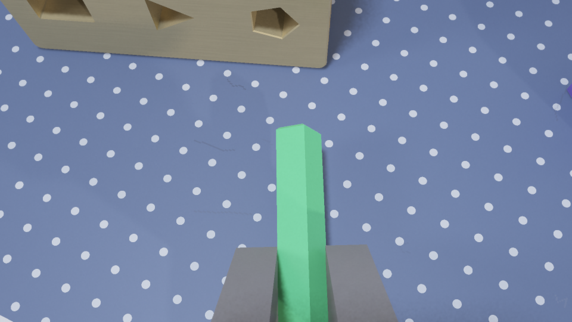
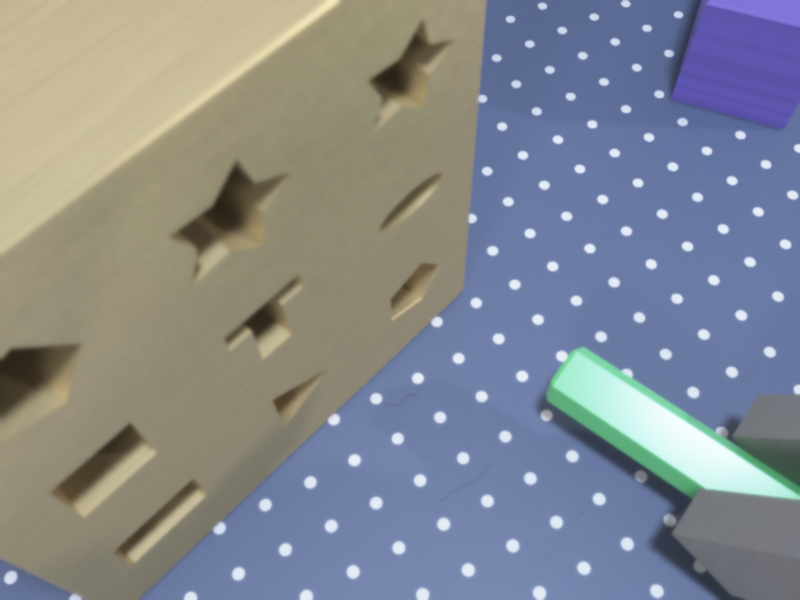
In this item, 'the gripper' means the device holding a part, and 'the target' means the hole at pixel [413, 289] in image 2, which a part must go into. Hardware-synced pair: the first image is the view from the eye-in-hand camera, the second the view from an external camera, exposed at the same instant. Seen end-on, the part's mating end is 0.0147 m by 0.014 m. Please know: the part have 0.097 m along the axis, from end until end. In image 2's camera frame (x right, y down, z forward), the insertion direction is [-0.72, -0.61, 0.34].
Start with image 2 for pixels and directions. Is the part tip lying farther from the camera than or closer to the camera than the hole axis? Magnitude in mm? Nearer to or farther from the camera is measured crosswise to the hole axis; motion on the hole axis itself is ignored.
farther, 12 mm
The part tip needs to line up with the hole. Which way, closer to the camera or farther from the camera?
closer
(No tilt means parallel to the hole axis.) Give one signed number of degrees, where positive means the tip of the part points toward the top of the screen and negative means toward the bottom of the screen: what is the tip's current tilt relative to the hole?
-6
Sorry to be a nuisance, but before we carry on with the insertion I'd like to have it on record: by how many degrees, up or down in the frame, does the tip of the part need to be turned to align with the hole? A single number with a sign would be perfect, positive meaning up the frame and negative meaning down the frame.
+6°
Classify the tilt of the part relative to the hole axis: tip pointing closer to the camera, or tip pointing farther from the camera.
closer
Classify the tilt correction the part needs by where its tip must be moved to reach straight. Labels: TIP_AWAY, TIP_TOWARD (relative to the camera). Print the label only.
TIP_AWAY
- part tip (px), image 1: [296, 132]
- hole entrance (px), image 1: [273, 23]
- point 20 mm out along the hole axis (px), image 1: [266, 75]
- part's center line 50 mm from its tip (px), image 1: [300, 292]
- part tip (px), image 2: [561, 369]
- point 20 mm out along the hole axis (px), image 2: [480, 345]
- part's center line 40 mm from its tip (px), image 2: [721, 475]
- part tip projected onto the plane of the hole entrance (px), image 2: [446, 275]
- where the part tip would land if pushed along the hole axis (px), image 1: [306, 39]
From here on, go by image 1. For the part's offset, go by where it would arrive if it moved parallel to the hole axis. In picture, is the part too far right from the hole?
Yes
